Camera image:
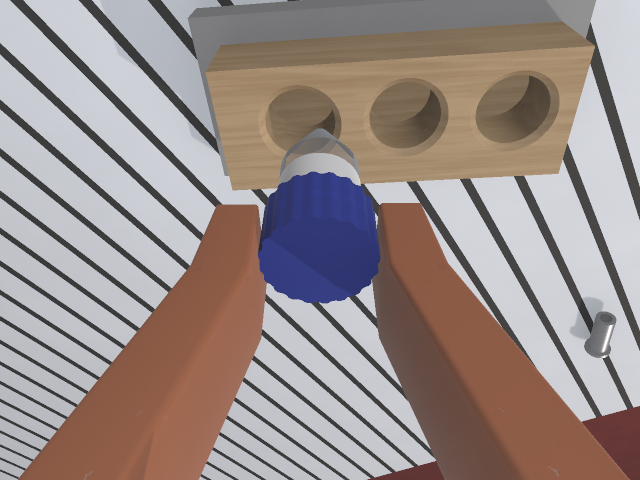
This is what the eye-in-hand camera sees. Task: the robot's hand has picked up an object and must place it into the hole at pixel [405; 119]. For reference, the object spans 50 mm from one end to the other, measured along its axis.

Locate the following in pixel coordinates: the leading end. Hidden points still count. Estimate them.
[320, 136]
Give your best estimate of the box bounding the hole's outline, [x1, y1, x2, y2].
[369, 84, 442, 151]
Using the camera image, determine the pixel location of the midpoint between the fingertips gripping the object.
[319, 245]
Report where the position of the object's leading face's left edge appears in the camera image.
[311, 137]
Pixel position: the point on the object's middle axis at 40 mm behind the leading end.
[319, 231]
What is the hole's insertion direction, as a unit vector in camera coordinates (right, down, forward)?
[0.02, -0.64, 0.77]
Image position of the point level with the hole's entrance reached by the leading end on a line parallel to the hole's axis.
[321, 109]
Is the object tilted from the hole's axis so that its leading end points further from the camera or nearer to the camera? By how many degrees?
nearer, 3 degrees
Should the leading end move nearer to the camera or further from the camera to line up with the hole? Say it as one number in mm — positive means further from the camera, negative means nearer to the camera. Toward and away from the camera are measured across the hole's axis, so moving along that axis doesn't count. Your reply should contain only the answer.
+7.3
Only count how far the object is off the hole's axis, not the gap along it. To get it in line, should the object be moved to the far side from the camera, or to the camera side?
To the far side from the camera, 7.3 mm.
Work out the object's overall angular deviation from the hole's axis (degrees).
3 degrees
